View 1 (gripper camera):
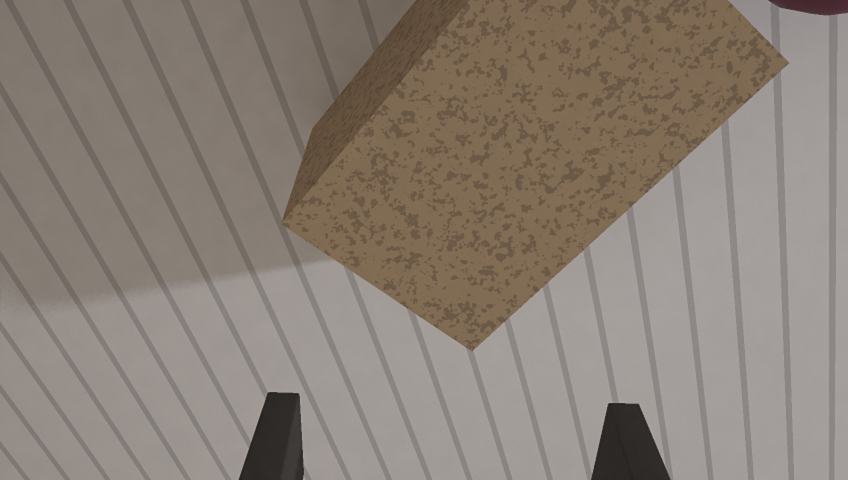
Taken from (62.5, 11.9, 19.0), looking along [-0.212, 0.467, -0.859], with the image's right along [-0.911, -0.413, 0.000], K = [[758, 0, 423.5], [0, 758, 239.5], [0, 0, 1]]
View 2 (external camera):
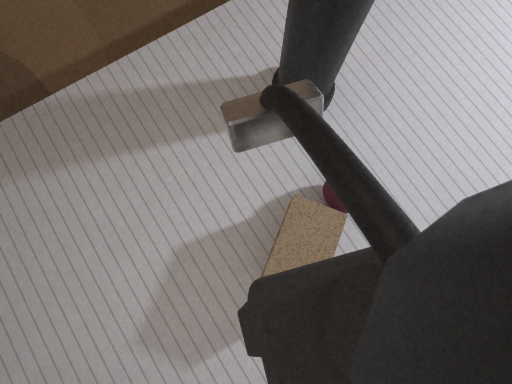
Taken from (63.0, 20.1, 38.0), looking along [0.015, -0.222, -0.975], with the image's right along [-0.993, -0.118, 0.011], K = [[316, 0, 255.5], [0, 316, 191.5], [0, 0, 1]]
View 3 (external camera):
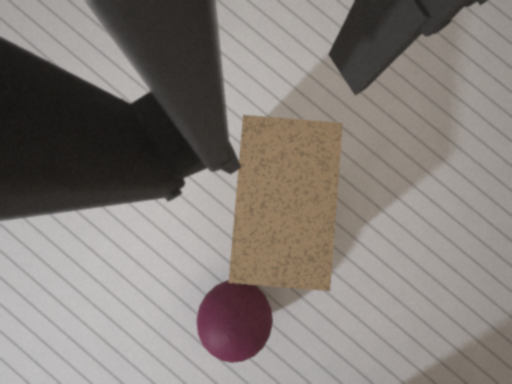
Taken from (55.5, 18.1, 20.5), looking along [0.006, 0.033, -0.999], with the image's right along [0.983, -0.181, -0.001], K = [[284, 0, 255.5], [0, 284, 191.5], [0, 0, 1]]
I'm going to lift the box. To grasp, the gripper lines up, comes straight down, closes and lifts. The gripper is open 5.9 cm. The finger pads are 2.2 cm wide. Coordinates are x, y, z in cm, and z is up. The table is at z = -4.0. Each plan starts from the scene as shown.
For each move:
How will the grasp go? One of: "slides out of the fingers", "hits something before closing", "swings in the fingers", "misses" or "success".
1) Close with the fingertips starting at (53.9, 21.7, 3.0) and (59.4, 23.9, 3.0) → misses
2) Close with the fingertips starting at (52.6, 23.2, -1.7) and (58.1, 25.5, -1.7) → slides out of the fingers
